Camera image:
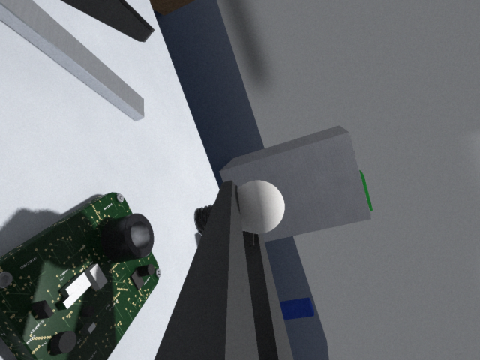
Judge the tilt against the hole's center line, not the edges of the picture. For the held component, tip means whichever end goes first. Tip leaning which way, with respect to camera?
Toward the camera.
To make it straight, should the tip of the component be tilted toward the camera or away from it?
The tip should be tilted 4° away from the camera.
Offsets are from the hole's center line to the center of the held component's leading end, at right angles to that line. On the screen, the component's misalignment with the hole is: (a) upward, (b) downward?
(b) downward
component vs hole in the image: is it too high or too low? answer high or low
low
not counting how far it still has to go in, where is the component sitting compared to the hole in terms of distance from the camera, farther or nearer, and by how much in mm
nearer, 4.5 mm
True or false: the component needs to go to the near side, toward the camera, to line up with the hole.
False
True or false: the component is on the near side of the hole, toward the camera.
True
